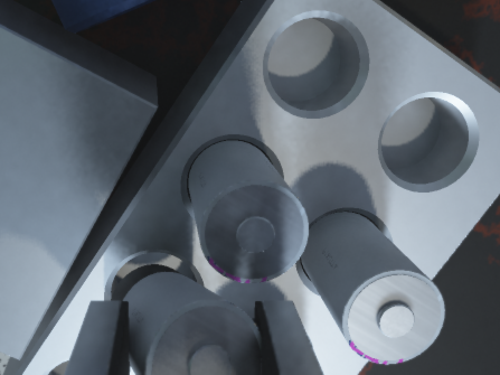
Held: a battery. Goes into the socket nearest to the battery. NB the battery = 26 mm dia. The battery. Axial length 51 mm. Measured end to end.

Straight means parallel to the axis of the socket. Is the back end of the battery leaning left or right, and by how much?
Right, 13°

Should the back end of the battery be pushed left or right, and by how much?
Left, 13°

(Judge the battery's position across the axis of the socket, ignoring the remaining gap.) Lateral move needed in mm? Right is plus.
0.8 mm

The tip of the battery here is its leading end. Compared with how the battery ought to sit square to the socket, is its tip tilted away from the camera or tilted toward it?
Away from the camera

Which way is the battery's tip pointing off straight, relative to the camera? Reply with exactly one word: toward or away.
away

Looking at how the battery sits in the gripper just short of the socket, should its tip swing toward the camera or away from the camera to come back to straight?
Its tip should swing 20° toward the camera.
